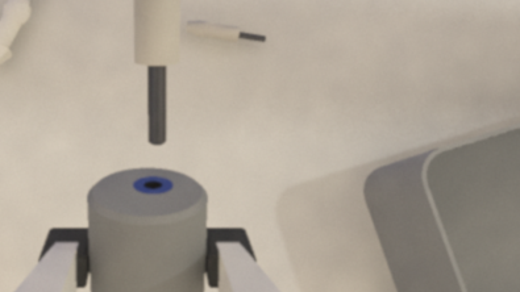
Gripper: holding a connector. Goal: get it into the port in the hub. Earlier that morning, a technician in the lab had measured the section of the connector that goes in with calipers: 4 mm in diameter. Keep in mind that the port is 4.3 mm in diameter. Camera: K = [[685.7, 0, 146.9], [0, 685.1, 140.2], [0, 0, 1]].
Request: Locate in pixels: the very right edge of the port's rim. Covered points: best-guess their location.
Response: (162, 185)
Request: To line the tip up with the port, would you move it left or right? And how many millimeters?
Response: left, 0.8 mm
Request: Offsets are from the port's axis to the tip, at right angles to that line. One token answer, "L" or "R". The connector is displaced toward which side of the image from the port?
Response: R
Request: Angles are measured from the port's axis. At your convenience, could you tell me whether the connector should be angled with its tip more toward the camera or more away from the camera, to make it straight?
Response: Away
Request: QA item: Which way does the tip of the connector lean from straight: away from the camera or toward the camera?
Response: The tip leans 6° toward the camera.
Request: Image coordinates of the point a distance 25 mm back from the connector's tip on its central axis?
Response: (156, 28)
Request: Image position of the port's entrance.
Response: (153, 185)
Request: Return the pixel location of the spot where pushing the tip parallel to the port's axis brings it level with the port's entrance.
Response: (156, 187)
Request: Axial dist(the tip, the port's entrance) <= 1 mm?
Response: no
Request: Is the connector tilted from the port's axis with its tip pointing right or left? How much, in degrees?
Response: 0 degrees
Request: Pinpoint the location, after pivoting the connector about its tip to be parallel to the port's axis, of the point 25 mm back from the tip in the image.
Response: (157, 30)
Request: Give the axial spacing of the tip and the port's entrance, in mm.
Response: 10.6 mm
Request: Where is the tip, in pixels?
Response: (157, 143)
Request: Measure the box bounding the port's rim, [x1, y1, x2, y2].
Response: [143, 181, 162, 189]
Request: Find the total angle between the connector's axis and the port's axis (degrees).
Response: 6 degrees
